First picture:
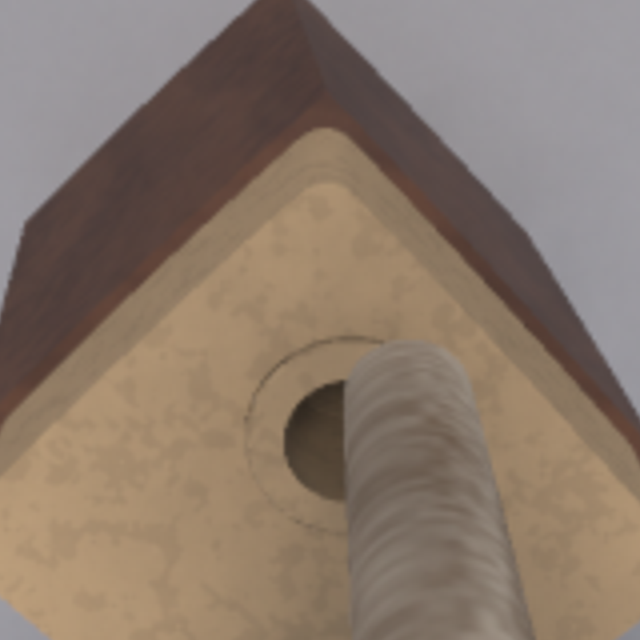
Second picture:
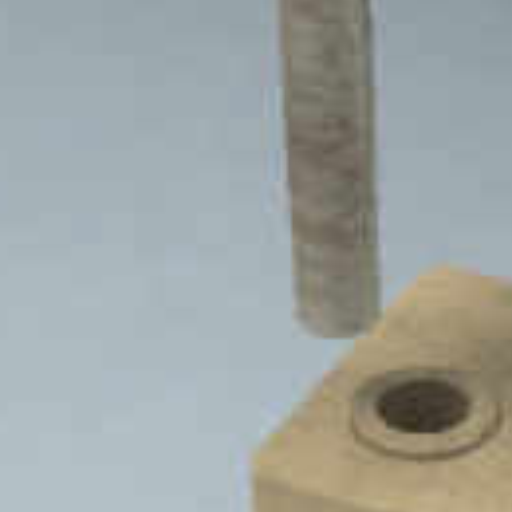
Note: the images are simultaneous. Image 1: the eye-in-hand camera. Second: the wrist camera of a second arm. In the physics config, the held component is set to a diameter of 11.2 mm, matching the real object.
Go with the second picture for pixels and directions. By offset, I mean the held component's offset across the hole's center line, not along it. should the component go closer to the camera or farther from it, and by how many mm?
closer to the camera, 1 mm

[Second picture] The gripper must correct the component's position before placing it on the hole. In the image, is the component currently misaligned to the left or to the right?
To the left

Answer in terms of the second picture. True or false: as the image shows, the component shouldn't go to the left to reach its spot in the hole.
True

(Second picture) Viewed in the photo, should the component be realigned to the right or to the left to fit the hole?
Right
